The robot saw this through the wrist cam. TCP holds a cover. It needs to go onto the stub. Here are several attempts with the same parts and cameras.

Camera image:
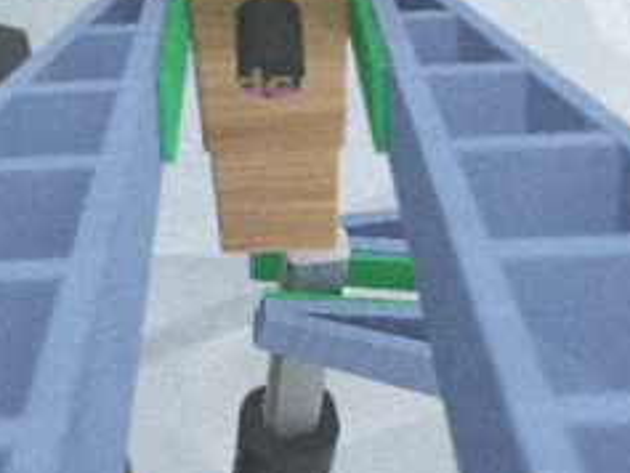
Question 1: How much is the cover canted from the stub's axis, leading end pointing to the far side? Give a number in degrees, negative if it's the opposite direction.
+2
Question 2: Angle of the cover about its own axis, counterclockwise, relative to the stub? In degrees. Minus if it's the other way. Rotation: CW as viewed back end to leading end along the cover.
-7
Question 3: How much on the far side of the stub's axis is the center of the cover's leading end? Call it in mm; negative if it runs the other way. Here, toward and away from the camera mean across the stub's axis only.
-2
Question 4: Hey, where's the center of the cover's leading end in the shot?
(277, 211)
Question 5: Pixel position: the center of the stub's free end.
(317, 245)
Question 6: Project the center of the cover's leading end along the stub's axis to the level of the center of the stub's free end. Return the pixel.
(273, 249)

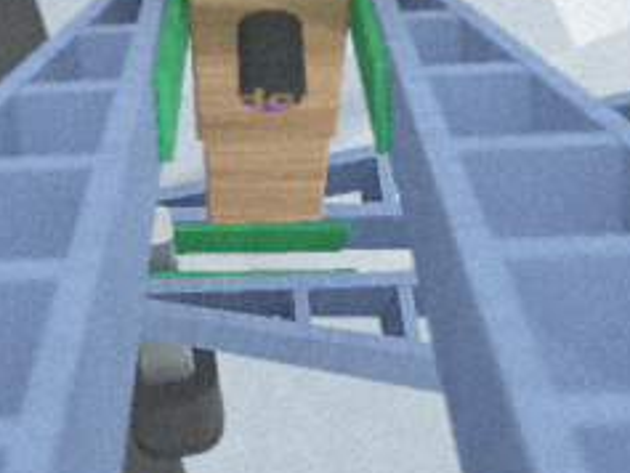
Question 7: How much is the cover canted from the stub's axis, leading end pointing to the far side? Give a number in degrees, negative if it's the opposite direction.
0
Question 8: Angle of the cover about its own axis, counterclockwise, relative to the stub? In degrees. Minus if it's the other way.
-9
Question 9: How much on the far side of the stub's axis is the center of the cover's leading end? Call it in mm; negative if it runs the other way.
+3
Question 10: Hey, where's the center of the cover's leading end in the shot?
(263, 181)
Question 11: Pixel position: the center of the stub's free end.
(139, 227)
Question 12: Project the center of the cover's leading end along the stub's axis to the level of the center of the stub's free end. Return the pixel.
(263, 189)

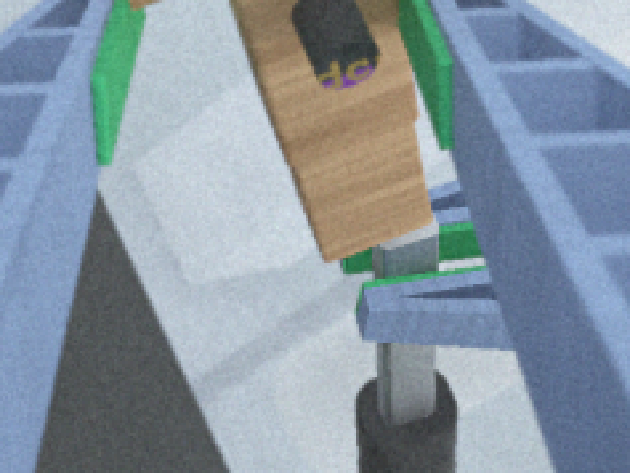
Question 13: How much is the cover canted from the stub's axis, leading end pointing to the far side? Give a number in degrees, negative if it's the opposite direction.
+1
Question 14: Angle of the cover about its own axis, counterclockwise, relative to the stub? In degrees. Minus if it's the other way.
-1
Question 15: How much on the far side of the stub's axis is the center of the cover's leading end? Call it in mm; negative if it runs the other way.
-2
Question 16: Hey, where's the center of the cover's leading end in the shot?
(364, 207)
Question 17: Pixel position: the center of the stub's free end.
(404, 226)
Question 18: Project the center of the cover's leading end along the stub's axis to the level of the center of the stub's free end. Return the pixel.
(365, 239)

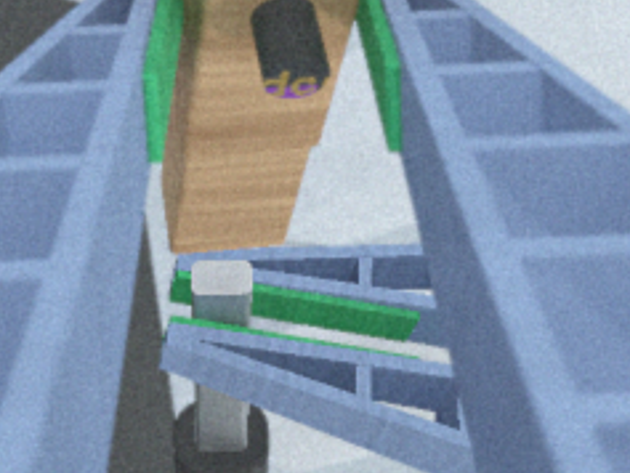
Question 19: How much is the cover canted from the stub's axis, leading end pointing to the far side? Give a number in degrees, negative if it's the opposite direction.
0
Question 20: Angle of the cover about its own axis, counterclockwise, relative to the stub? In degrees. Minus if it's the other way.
+8
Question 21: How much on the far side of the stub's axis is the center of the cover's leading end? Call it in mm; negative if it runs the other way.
0
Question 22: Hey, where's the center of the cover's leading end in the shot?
(221, 210)
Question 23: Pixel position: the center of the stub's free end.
(221, 277)
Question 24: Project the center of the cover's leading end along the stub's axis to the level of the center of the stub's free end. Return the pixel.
(221, 279)

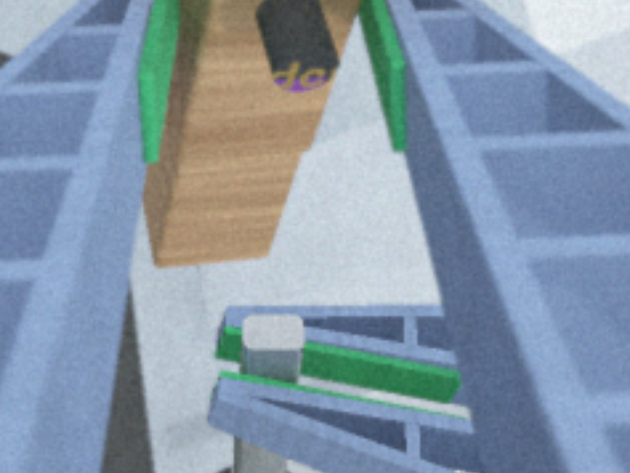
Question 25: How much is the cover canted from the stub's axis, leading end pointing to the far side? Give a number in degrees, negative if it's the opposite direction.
0
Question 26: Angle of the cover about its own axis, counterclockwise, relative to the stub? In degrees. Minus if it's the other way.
+11
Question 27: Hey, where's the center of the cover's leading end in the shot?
(204, 224)
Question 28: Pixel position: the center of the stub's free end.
(273, 331)
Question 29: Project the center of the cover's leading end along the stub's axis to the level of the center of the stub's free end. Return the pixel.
(199, 327)

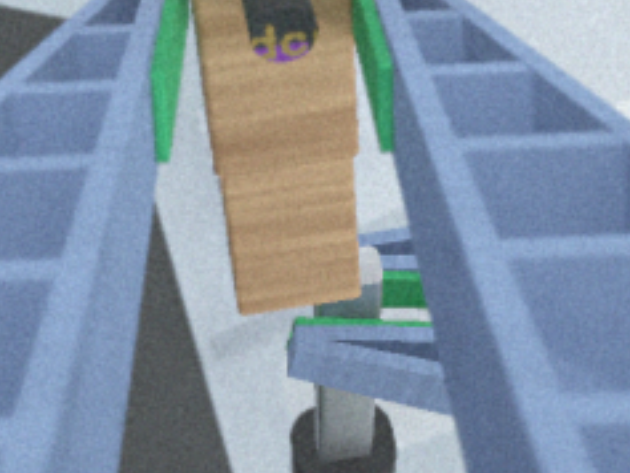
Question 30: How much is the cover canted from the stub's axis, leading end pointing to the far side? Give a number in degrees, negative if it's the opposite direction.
-13
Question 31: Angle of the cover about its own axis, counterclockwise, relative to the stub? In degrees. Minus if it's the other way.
0
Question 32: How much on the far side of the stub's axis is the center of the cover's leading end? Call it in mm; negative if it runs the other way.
-3
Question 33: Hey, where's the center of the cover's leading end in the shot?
(293, 271)
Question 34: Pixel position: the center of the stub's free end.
(347, 268)
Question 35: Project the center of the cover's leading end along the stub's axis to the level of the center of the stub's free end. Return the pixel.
(293, 287)

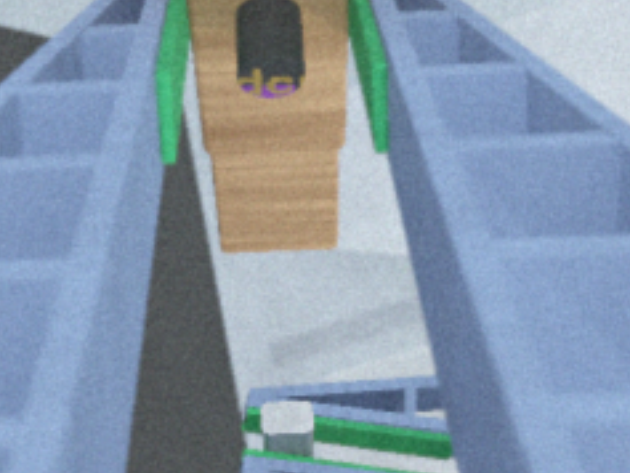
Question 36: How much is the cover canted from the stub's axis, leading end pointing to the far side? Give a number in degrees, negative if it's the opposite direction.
0
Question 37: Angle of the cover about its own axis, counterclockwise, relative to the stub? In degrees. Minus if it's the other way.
0
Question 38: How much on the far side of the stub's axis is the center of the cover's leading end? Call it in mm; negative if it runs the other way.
0
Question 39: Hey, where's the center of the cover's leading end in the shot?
(277, 211)
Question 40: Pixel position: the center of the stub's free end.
(287, 417)
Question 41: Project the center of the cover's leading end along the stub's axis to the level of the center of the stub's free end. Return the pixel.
(287, 417)

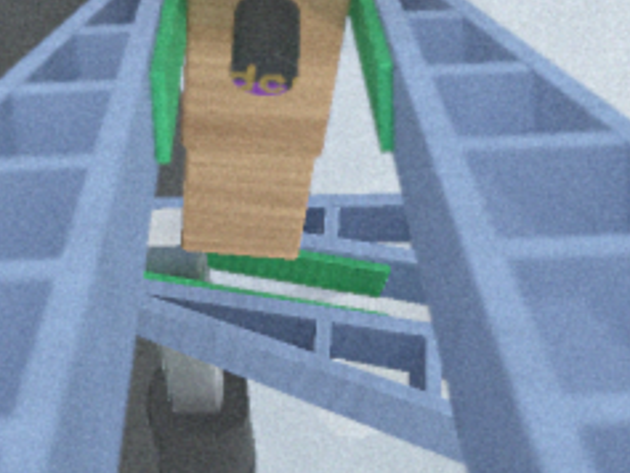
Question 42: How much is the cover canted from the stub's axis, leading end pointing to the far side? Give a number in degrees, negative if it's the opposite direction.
-1
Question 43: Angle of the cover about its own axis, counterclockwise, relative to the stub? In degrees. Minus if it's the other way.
-3
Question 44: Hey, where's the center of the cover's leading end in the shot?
(241, 215)
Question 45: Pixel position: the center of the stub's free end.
(168, 227)
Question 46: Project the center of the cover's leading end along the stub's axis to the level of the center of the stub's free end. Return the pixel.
(242, 221)
